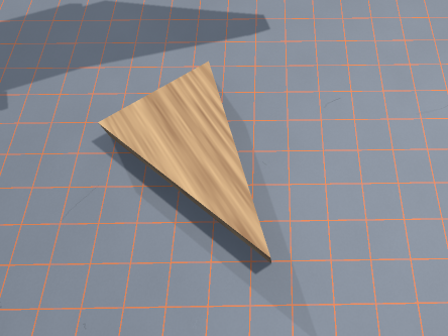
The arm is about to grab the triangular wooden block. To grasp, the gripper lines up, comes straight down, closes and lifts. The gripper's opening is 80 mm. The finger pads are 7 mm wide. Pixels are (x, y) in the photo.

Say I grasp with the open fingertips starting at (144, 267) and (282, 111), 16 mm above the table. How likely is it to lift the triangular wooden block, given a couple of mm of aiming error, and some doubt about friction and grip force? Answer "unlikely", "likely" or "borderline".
unlikely
